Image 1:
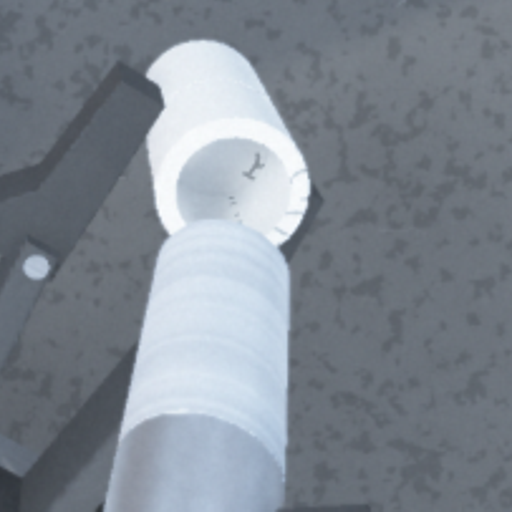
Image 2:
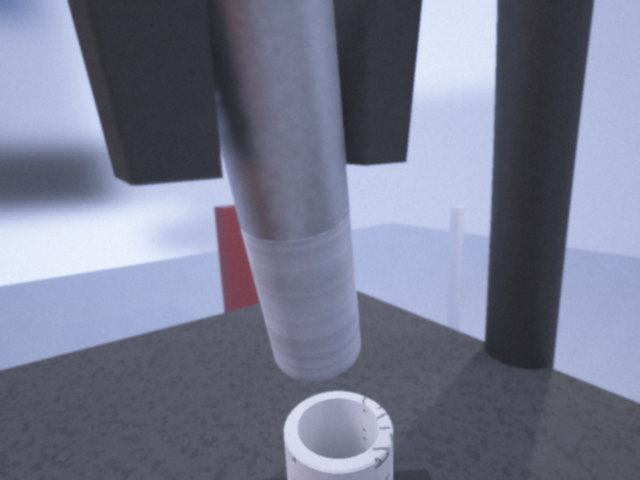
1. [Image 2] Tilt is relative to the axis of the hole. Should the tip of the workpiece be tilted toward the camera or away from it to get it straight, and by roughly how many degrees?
Toward the camera, 17°
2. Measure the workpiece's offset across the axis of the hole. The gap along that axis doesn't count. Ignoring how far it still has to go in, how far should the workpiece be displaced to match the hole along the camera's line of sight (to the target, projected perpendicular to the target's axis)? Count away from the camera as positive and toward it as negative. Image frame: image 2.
+3.3 mm
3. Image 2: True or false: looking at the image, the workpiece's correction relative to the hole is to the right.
True
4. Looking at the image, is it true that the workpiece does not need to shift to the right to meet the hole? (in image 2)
No
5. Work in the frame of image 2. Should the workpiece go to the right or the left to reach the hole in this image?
The right
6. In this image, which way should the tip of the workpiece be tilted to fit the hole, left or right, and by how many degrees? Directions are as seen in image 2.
Left, 4 degrees
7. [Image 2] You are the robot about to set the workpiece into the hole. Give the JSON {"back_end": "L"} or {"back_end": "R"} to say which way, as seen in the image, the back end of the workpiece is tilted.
{"back_end": "L"}
